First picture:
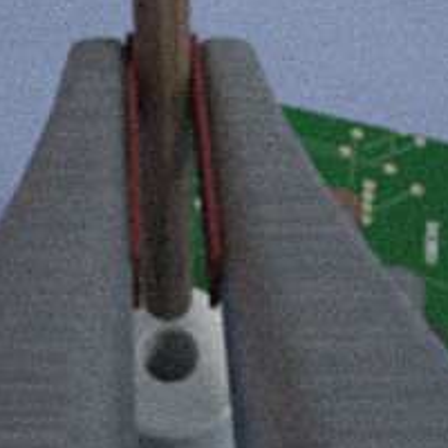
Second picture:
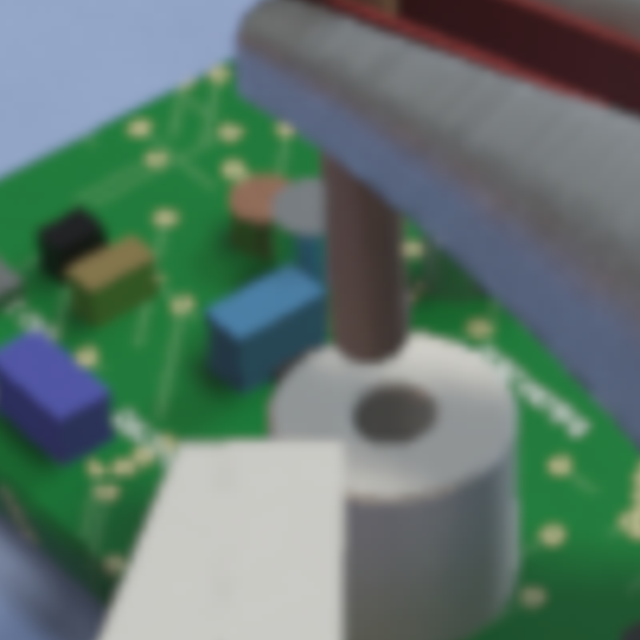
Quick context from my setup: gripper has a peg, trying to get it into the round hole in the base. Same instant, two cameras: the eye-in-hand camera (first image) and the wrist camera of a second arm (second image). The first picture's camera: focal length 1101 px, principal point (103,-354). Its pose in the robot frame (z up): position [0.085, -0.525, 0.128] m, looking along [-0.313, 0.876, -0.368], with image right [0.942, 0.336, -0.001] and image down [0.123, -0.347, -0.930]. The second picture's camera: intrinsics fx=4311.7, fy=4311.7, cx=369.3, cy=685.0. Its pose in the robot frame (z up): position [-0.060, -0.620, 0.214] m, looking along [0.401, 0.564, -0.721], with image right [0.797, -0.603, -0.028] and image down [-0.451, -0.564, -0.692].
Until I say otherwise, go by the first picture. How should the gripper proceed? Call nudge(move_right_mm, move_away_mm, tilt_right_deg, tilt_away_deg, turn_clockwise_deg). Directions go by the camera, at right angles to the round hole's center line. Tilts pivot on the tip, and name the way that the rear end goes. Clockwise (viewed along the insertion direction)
nudge(0.2, -1.4, 2, 1, 0)
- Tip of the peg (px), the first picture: (167,297)
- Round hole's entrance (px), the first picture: (167,352)
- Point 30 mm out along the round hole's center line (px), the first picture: (174,127)
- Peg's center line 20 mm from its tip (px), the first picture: (164,148)
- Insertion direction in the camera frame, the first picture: [0.00, 0.93, 0.37]
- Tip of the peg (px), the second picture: (370,337)
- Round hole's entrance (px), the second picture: (391,413)
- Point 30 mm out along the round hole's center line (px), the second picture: (379,54)
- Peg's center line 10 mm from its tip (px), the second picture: (364,224)
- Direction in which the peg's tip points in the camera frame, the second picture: [0.04, 0.67, 0.75]
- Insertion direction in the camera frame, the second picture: [0.03, 0.69, 0.72]
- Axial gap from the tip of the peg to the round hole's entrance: 6.1 mm
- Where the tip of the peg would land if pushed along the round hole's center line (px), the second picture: (373,406)
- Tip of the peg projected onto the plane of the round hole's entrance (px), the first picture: (166,339)
